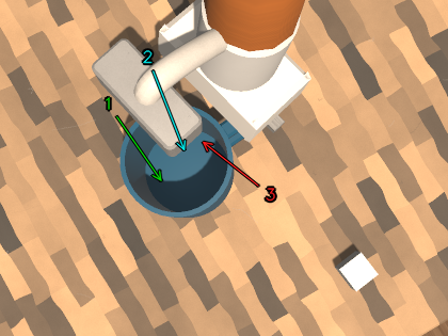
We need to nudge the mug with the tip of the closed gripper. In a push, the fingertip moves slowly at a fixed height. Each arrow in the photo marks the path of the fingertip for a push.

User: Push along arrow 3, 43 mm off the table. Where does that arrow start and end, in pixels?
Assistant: From [258, 185] to [203, 142]

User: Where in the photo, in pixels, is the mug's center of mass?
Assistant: [190, 163]

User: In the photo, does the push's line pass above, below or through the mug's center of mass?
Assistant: Above it

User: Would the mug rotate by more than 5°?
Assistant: Yes
